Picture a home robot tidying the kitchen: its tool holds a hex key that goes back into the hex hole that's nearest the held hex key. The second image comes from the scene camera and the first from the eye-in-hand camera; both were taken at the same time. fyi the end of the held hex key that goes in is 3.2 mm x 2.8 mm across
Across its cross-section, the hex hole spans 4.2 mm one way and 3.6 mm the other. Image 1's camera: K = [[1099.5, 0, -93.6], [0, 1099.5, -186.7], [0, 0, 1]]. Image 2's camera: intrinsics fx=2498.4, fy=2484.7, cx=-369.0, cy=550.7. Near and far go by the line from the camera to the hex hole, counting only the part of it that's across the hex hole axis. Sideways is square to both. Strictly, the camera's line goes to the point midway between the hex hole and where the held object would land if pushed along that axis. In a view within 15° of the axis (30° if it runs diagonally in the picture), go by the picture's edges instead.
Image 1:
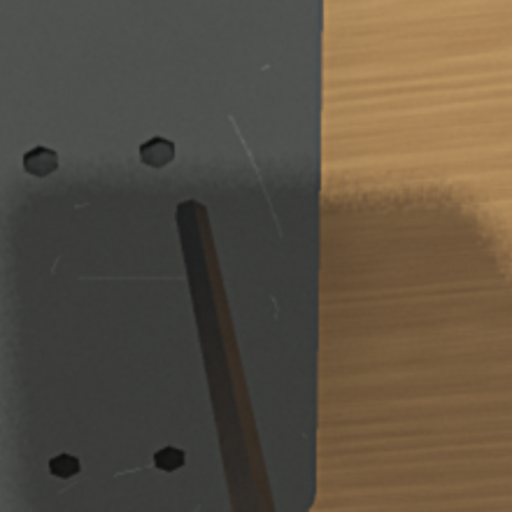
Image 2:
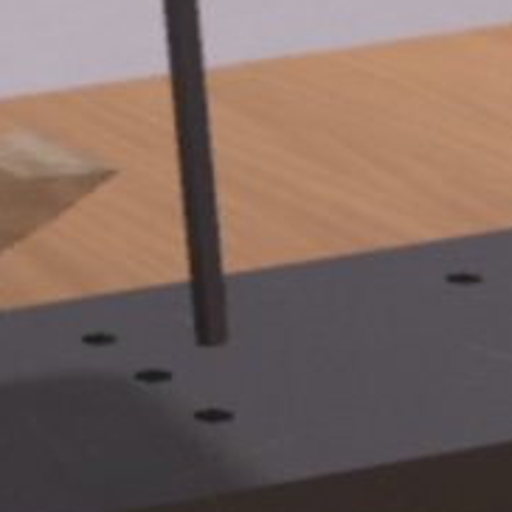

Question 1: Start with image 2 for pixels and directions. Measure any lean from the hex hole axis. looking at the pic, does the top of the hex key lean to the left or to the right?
left
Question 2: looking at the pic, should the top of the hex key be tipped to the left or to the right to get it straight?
right
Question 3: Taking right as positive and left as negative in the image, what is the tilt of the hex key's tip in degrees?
6°
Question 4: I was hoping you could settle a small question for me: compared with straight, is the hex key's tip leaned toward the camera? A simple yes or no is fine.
Yes
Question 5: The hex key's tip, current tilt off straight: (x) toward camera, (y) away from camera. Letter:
x
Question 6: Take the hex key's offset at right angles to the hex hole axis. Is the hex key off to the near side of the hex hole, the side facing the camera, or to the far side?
near
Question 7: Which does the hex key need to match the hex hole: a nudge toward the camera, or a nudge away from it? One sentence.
It needs a nudge away from the camera.
